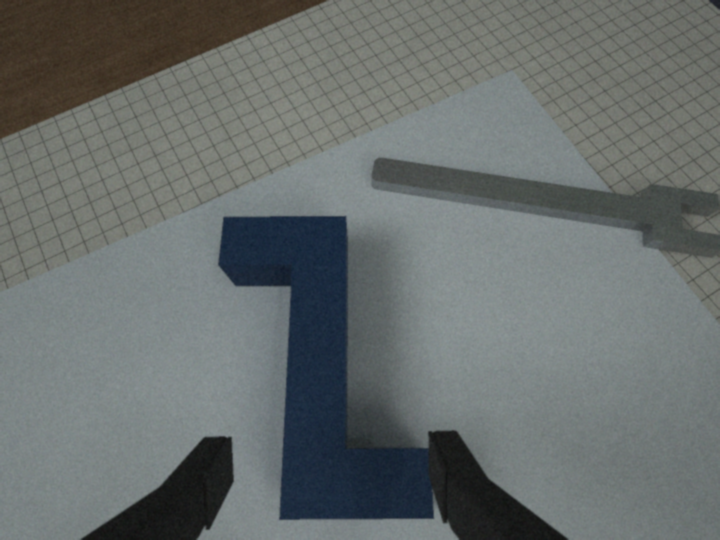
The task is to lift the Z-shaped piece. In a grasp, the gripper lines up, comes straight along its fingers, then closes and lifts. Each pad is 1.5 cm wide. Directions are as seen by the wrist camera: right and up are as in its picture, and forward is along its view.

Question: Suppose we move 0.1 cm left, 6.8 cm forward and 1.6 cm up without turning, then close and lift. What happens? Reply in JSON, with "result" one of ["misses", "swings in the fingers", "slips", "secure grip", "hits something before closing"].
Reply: {"result": "secure grip"}
